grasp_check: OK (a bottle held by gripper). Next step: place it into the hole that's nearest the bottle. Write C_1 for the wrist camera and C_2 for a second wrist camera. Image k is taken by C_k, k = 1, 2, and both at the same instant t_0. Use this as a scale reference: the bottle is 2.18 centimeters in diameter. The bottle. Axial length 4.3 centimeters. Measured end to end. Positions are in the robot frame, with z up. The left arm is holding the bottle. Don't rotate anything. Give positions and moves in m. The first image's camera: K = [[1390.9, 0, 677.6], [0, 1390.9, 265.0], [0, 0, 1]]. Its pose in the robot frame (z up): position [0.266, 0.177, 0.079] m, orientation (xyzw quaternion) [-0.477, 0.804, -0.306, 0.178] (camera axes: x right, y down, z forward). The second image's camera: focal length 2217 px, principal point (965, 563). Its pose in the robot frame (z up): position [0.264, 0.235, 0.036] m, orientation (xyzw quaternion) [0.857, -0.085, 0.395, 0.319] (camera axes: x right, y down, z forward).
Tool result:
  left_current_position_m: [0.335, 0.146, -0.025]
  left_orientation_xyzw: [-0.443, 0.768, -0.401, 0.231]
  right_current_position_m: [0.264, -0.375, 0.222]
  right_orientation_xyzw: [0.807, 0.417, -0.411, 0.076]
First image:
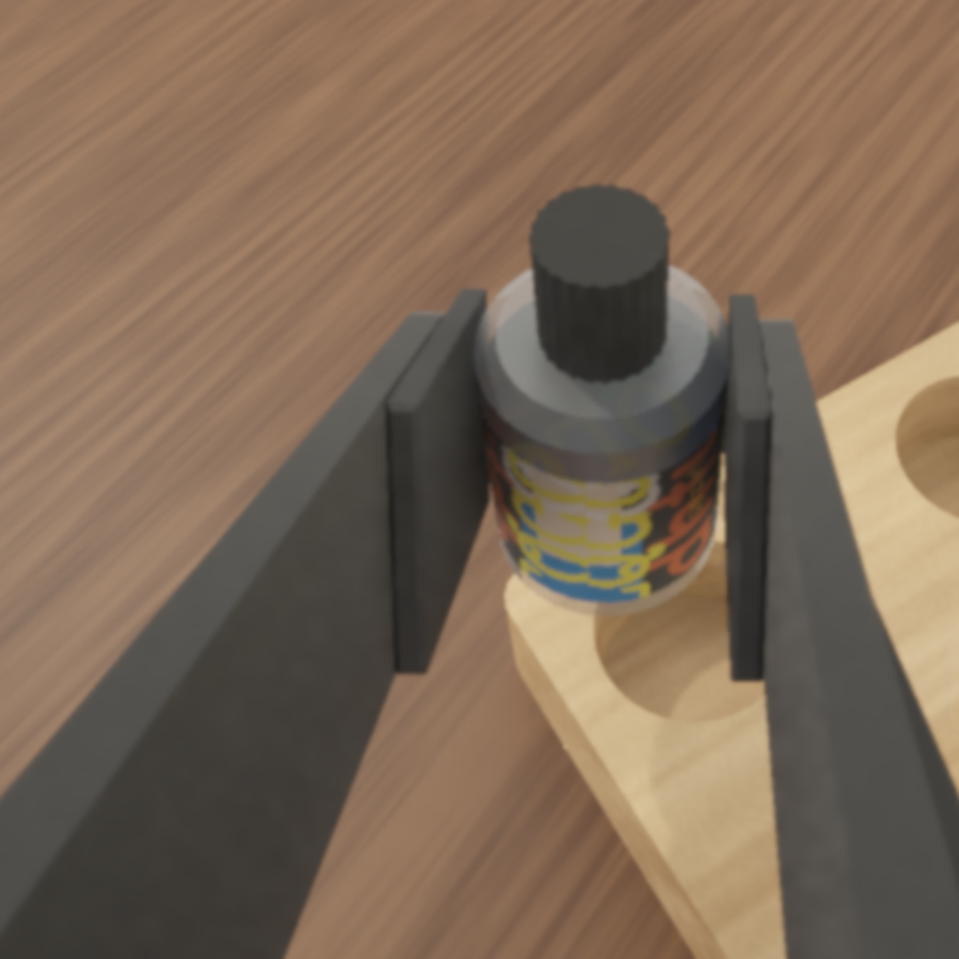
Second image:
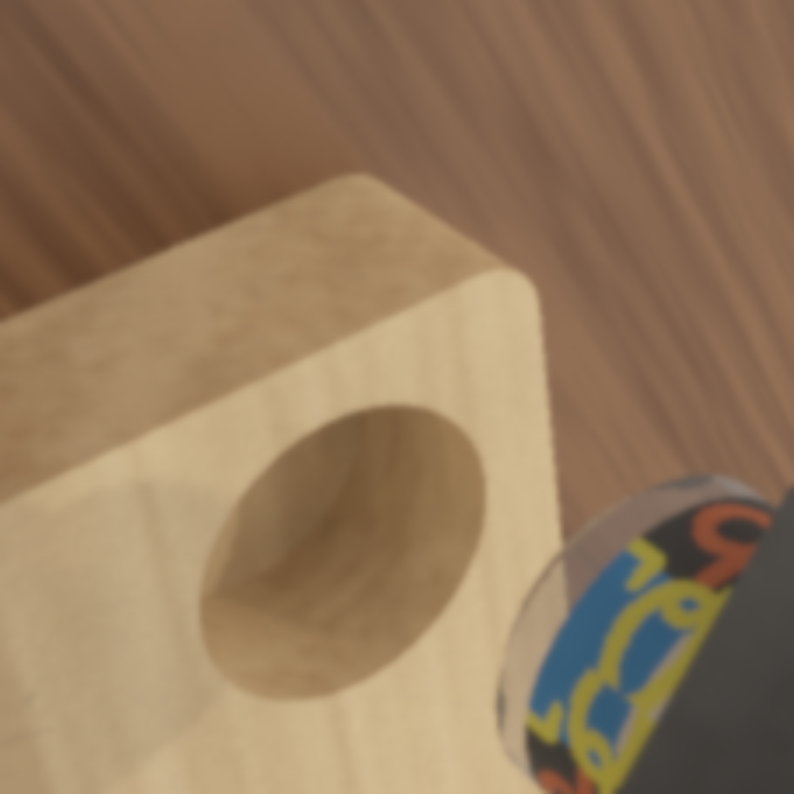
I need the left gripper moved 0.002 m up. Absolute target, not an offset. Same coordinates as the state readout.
[0.335, 0.146, -0.023]

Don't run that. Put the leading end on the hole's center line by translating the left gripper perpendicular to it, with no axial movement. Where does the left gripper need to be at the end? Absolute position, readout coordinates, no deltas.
[0.332, 0.138, -0.025]
